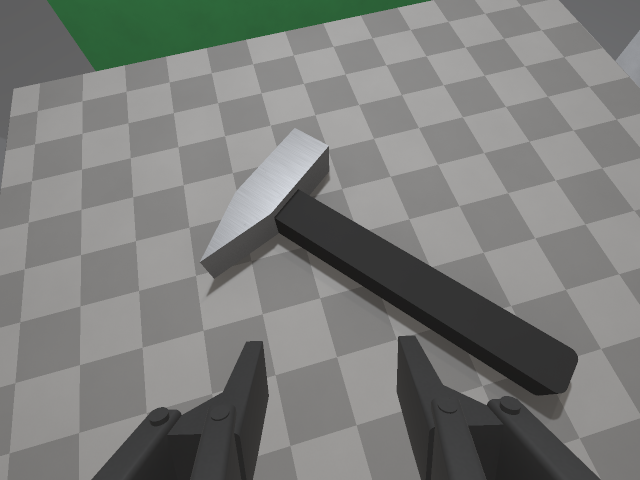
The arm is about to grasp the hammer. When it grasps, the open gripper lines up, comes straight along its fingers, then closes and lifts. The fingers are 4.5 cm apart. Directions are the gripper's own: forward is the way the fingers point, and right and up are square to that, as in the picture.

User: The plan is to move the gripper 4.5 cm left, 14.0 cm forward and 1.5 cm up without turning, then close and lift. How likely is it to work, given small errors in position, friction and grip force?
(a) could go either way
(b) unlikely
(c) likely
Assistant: b

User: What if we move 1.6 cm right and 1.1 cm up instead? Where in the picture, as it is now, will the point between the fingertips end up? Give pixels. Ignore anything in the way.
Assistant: (379, 337)

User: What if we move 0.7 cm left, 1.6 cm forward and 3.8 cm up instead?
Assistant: (306, 247)

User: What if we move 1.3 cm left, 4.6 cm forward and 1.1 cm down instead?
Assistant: (302, 322)

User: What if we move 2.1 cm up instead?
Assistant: (329, 313)
